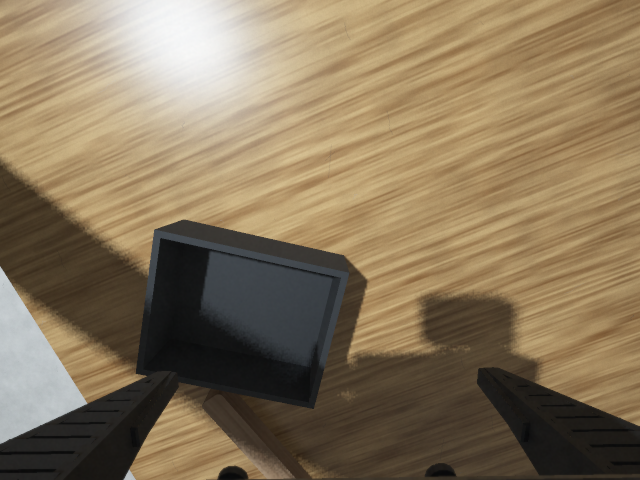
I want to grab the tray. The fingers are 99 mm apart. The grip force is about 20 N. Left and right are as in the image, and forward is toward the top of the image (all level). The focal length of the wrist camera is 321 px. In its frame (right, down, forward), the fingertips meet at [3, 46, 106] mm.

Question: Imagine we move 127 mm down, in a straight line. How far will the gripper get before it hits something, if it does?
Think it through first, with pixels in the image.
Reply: Path of the gripper's tip: [327, 377] to [322, 267]
Height above the table: 123 mm to -4 mm
After 121 mm, a finger hits the tray at [250, 274].
Answer: About 121 mm
